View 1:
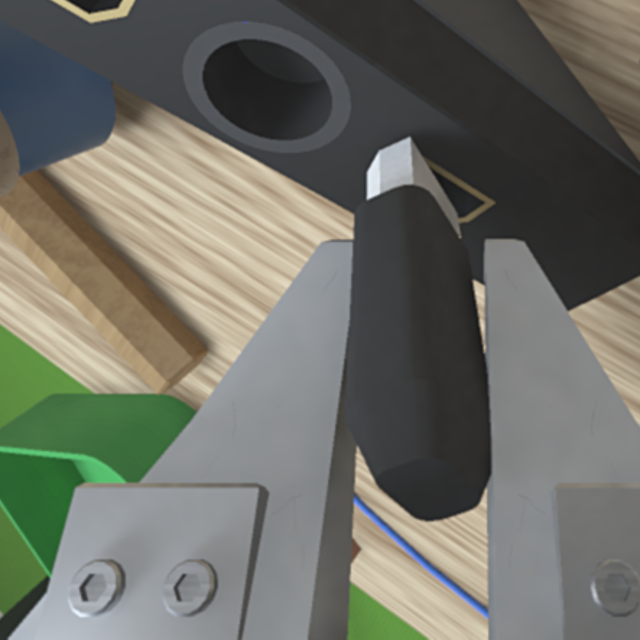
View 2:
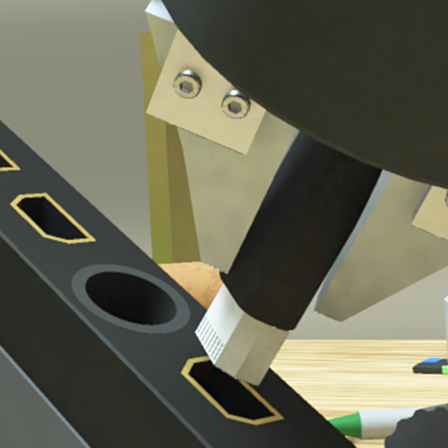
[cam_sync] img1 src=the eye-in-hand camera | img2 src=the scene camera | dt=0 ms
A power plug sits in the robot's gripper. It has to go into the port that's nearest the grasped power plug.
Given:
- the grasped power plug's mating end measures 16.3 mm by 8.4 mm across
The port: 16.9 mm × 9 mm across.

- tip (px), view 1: (410, 186)
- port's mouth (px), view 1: (429, 191)
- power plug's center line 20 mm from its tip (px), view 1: (416, 278)
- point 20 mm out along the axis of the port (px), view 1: (416, 294)
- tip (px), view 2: (223, 356)
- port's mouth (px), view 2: (226, 390)
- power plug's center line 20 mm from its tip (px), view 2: (278, 262)
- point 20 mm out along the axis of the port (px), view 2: (263, 295)
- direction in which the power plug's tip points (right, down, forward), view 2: [-0.45, 0.86, 0.25]
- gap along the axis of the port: 3.5 mm
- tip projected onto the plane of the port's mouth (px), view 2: (217, 372)
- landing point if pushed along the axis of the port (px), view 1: (412, 170)

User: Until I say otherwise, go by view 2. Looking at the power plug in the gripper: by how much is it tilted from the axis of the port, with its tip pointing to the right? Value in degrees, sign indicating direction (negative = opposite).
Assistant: -8

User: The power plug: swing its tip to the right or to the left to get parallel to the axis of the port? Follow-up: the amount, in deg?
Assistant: 8° right

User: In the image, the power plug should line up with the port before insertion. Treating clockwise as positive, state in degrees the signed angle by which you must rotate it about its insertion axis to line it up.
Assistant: -25°

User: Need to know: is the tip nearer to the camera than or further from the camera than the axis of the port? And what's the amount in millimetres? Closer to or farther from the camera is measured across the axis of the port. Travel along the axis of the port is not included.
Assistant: 4.6 mm further

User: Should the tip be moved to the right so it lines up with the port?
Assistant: yes

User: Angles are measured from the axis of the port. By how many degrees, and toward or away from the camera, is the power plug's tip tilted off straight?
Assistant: 11 degrees, toward the camera.

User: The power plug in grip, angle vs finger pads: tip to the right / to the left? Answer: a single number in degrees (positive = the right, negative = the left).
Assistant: -6

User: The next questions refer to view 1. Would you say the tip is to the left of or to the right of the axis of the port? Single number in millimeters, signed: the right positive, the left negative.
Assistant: -3.1

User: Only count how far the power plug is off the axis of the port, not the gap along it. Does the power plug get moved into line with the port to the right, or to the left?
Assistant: right
